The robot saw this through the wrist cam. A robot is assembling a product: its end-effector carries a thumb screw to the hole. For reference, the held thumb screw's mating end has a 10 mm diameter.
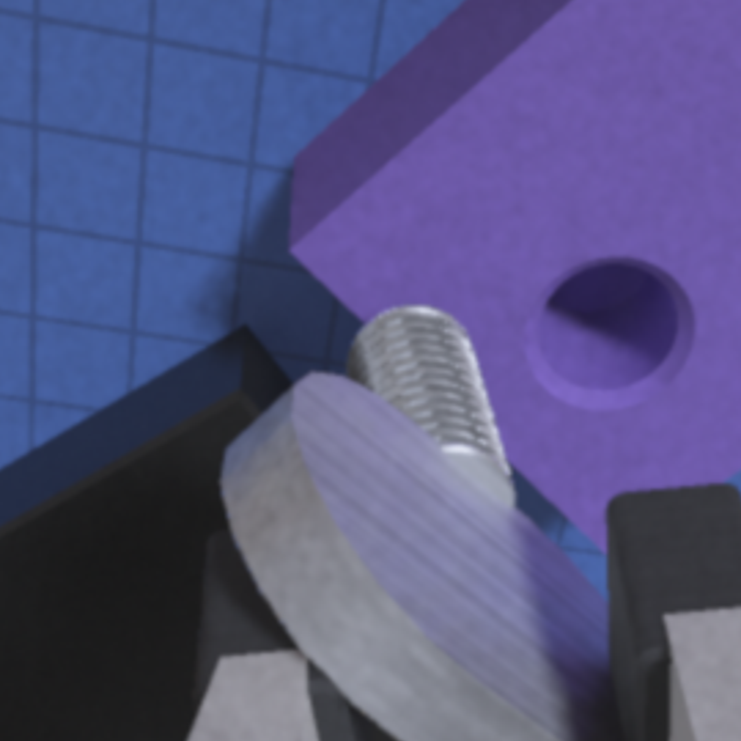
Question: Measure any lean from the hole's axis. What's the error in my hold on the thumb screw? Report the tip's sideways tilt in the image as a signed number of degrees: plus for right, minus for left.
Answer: -5°
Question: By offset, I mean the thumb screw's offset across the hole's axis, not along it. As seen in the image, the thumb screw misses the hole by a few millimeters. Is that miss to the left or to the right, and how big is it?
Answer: To the left, 15.5 mm
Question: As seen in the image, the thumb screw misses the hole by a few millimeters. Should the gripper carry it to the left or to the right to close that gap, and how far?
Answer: To the right, 15.5 mm
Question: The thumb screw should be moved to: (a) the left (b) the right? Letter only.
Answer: b
